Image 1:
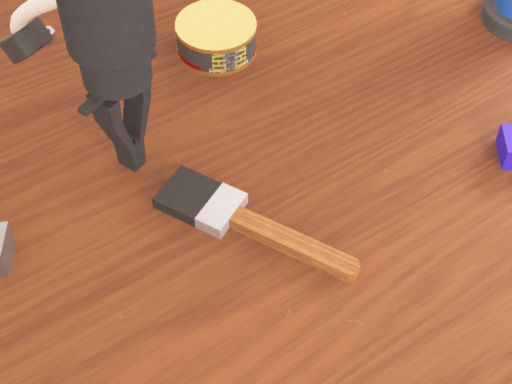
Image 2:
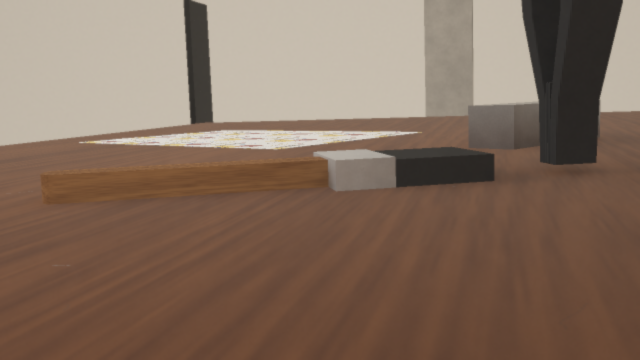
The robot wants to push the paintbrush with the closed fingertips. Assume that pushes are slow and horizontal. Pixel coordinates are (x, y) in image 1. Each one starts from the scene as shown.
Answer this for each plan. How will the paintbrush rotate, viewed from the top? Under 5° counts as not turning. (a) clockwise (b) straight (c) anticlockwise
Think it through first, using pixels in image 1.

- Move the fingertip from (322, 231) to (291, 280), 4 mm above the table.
Center of mass: (237, 218)
Looking along the push, its line passes 71 mm left of the center of mass.
Pushing on the left turns it clockwise.
Answer: a

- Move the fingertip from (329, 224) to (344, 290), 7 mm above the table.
Center of mass: (237, 218)
Looking along the push, its line passes 78 mm left of the center of mass.
Pushing on the left turns it clockwise.
Answer: a

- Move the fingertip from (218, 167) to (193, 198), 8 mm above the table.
Center of mass: (237, 218)
Looking along the push, its line passes 45 mm right of the center of mass.
Pushing on the right turns it counterclockwise.
Answer: c

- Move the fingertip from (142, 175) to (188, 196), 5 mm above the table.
Center of mass: (237, 218)
The line of the push goes through the center of mass.
That leaves almost no lever to turn it.
Answer: b

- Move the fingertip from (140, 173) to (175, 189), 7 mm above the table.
Center of mass: (237, 218)
The line of the push goes through the center of mass.
That leaves almost no lever to turn it.
Answer: b
